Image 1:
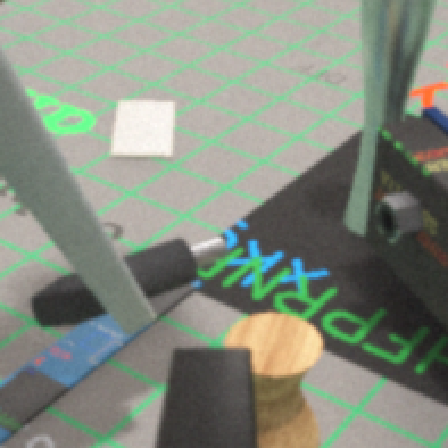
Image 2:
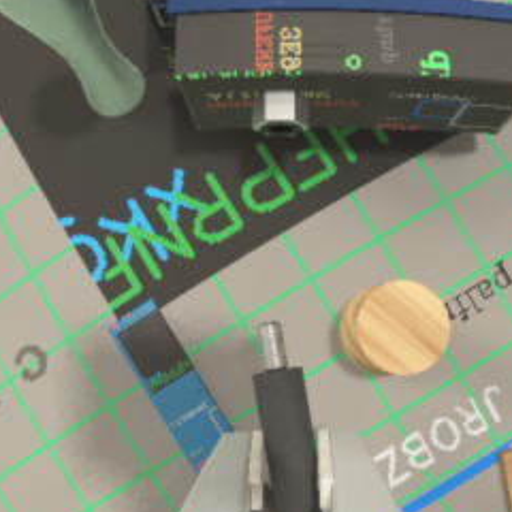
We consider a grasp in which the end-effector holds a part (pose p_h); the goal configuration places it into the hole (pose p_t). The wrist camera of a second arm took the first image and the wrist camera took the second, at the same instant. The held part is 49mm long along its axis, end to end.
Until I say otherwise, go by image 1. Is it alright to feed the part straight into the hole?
No. Swing the part's back end 6 degrees toward the top of the picture and 7 degrees away from the viewer, pivoting on its tip. Shift the part 2.7 mm toward the bottom of the picture and 1.7 mm toward the viewer. Then guide it straight in.
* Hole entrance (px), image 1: (387, 220)
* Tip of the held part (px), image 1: (224, 246)
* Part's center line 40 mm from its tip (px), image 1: (74, 299)
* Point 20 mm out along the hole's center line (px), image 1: (320, 236)
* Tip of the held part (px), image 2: (268, 322)
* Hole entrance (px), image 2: (280, 128)
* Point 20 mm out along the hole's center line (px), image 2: (281, 212)
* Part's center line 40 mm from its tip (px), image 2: (298, 496)
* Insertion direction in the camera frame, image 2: [-0.01, -0.99, -0.11]
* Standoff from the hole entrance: 45.2 mm
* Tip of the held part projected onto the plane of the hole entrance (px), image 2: (267, 127)
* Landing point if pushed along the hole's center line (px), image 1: (382, 211)

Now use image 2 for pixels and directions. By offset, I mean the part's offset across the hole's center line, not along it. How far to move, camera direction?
1.1 mm away from the camera.

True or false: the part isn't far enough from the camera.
True

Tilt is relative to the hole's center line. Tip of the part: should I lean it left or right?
Right.

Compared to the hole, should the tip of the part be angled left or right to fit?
Right.
